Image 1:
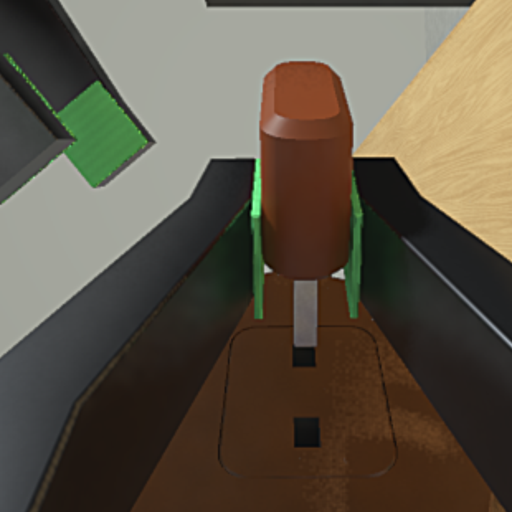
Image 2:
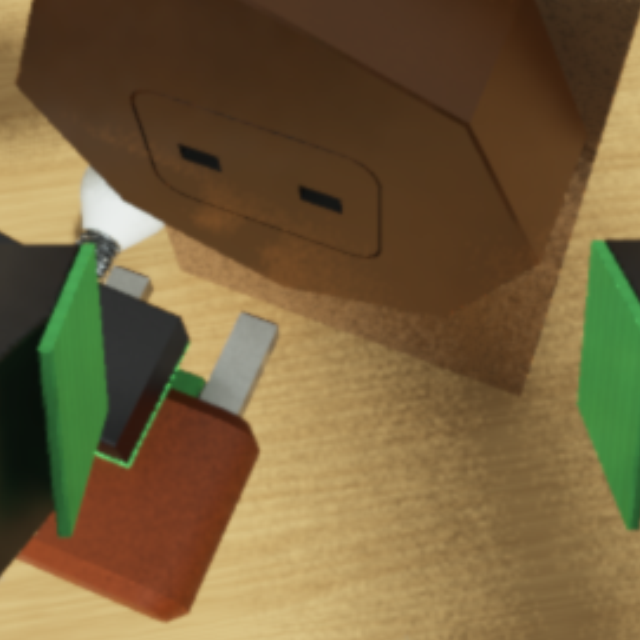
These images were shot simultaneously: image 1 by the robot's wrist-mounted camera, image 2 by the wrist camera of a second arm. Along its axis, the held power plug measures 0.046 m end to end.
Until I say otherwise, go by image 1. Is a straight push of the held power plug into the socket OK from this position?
Not yet. Move the held power plug 0.6 mm right. Then guide it straight in.

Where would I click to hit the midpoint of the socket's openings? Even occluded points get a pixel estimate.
(305, 391)

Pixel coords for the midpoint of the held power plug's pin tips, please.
(303, 300)

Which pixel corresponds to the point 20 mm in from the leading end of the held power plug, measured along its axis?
(303, 213)

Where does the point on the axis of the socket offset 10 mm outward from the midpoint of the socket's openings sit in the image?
(305, 354)

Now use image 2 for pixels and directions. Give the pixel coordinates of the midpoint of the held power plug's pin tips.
(197, 297)

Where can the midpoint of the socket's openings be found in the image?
(259, 178)

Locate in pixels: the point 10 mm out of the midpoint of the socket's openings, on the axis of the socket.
(234, 228)

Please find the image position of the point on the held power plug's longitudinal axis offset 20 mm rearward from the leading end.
(140, 411)

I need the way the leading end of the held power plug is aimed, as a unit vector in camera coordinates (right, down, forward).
[0.38, -0.82, 0.43]

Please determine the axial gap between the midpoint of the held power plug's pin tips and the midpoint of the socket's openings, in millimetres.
23.5

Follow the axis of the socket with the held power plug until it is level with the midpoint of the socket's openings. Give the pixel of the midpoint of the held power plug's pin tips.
(259, 176)

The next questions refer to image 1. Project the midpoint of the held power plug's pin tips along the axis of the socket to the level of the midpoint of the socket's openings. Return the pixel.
(302, 391)
